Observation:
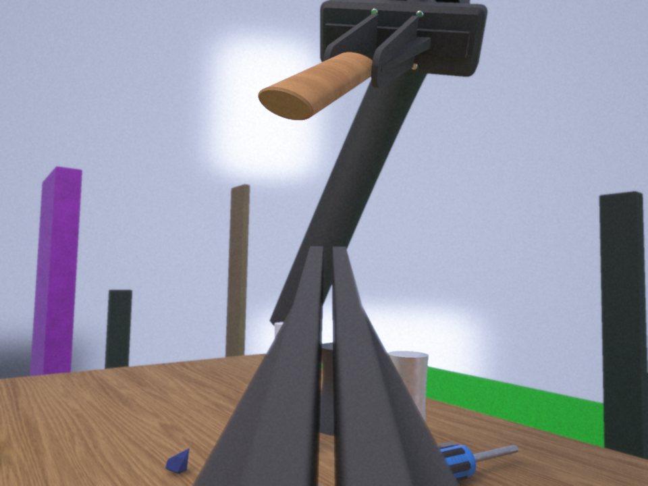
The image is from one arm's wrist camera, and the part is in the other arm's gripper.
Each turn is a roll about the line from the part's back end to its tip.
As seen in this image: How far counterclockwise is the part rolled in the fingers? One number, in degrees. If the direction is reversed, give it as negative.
-11

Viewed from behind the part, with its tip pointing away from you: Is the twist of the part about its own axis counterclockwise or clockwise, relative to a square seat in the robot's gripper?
counterclockwise

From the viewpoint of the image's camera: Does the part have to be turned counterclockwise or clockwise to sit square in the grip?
counterclockwise
